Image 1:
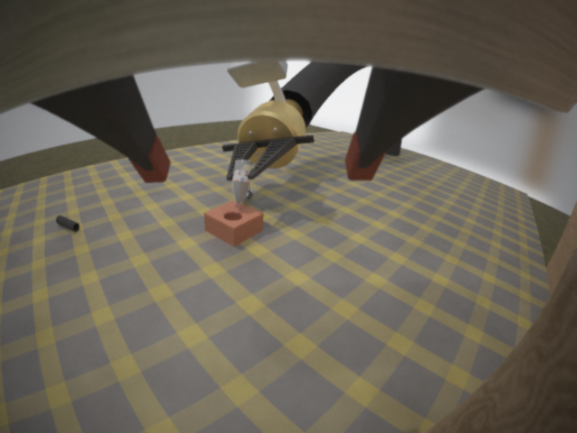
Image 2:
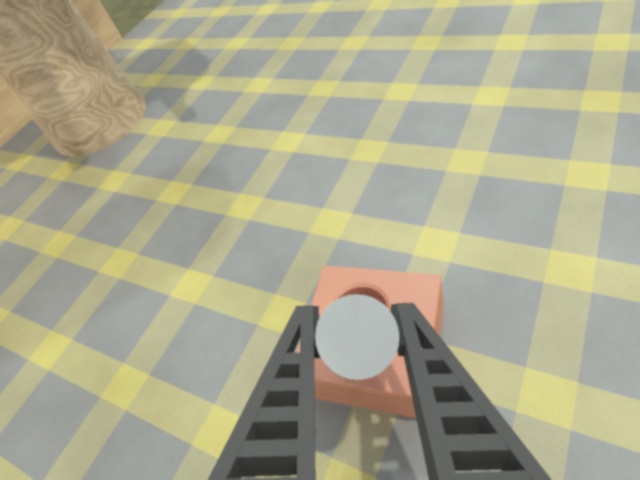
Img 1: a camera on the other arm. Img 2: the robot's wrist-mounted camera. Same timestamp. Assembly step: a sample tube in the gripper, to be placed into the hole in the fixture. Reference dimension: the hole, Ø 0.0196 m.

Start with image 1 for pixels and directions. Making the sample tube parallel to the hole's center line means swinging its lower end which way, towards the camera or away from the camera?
away
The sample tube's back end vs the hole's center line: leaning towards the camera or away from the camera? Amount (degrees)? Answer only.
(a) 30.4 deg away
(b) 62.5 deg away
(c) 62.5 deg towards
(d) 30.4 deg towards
a
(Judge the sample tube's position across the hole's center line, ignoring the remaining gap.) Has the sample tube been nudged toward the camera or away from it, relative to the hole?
Away from it
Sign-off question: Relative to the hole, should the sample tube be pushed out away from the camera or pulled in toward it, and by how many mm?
In toward the camera, 10 mm
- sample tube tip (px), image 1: [238, 204]
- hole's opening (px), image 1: [233, 215]
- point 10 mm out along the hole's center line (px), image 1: [233, 206]
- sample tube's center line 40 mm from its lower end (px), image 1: [243, 167]
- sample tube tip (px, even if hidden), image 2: [357, 328]
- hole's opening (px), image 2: [359, 308]
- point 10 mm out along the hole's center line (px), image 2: [353, 294]
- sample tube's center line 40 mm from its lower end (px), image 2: [357, 335]
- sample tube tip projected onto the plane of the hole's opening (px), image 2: [362, 338]
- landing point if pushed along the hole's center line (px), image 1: [238, 210]
